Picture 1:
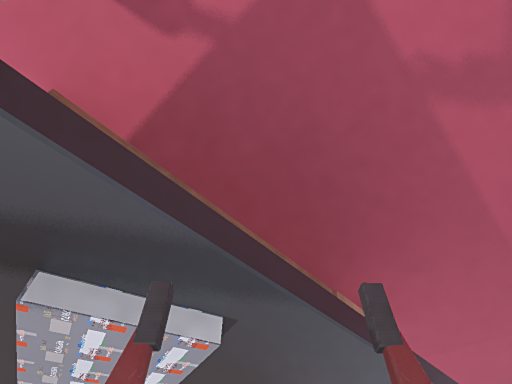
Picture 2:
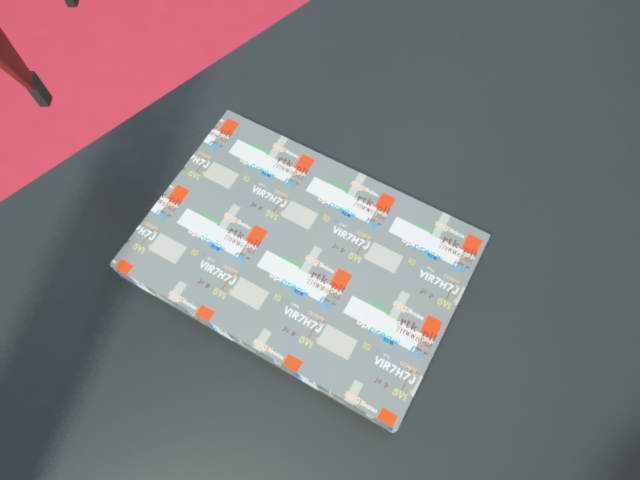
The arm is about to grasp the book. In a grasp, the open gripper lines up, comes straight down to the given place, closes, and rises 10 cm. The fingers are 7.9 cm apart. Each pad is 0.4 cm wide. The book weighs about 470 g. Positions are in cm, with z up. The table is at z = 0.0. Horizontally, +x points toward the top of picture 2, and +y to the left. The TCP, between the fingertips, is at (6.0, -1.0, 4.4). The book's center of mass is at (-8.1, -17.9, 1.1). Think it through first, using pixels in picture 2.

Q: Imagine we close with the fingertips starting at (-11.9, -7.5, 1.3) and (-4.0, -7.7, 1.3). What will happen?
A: Open fingertips: (132, 311) and (152, 198)
Their height above the table: 1.3 cm
Way in: clear.
The fingers overlap it by 0.9 cm from their tips.
They meet a corner or a slope.
That's too steep for friction to hold.
Answer: It slips out as the fingers close.
